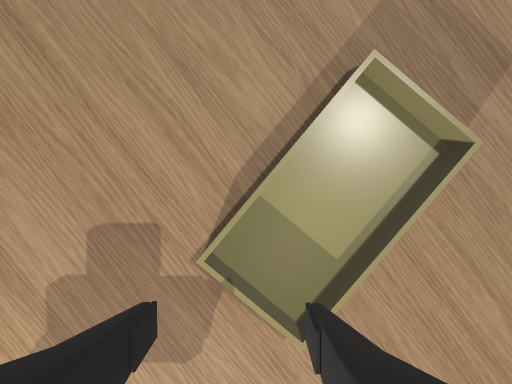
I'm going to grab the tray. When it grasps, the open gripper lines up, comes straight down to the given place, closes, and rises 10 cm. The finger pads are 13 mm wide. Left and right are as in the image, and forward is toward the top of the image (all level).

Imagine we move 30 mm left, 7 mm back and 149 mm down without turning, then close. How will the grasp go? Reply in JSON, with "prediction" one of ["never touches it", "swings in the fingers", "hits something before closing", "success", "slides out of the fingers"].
{"prediction": "success"}

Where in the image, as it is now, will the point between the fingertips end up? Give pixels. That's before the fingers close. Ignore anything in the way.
(206, 253)

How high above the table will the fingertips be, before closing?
15 mm

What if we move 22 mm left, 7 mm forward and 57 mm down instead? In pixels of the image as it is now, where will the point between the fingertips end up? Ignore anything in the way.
(196, 261)

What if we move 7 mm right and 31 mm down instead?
(252, 292)

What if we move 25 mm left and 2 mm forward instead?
(160, 314)

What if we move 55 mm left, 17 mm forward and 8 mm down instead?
(86, 266)

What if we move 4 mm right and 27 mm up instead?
(236, 355)

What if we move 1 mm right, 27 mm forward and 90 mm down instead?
(245, 216)

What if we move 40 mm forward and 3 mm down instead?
(231, 206)

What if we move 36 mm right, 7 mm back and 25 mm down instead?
(321, 314)
